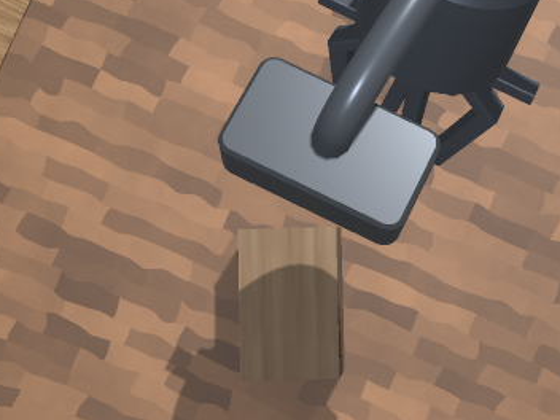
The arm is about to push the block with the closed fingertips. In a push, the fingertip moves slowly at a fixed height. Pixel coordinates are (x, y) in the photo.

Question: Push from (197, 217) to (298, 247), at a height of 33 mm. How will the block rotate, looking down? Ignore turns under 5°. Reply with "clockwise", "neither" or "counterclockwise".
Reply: clockwise
